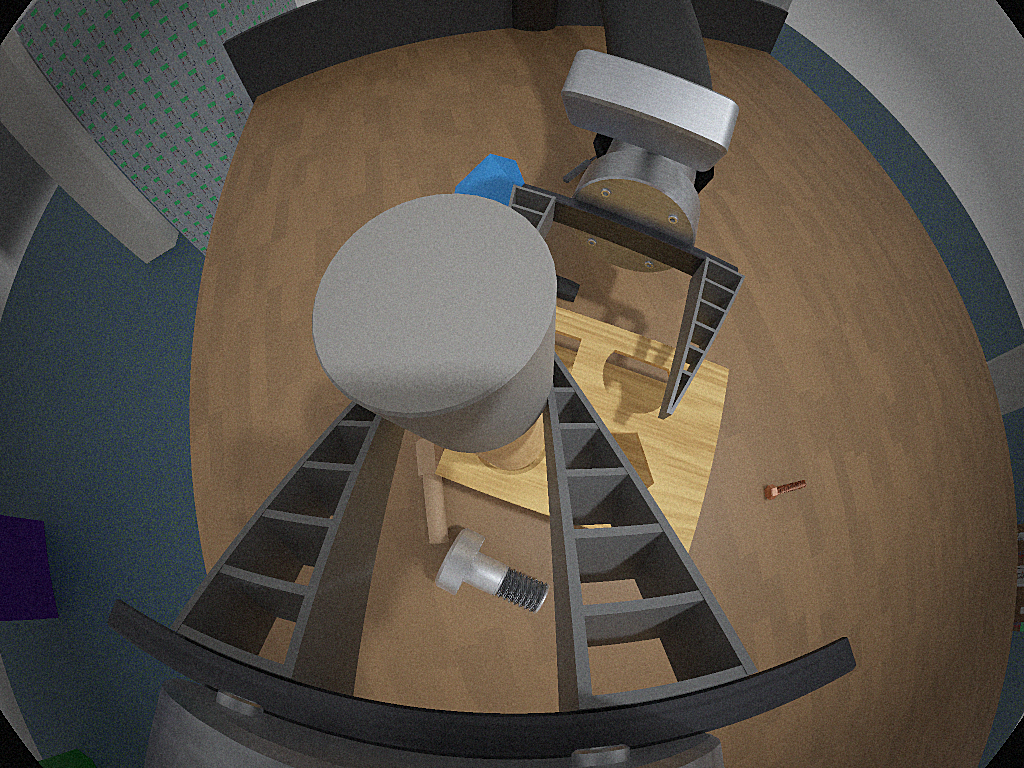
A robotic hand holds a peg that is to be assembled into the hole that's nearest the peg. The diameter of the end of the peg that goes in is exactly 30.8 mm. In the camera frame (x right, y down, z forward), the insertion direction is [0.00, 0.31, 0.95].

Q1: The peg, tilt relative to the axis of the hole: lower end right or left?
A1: Right

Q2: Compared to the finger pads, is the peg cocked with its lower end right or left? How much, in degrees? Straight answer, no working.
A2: Right, 4.8 degrees

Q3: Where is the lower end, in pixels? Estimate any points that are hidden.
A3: [511, 437]

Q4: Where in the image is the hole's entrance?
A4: [511, 435]

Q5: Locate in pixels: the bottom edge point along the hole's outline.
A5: [511, 470]

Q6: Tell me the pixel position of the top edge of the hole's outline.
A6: [511, 401]

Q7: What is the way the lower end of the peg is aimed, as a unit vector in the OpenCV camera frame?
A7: [0.08, 0.30, 0.95]

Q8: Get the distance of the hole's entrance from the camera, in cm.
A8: 18.3 cm

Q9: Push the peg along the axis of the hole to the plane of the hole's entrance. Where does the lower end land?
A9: [511, 438]

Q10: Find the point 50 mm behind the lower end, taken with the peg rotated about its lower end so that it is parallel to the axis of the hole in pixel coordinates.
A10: [510, 415]

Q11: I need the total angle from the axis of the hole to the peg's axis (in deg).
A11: 4.8 degrees
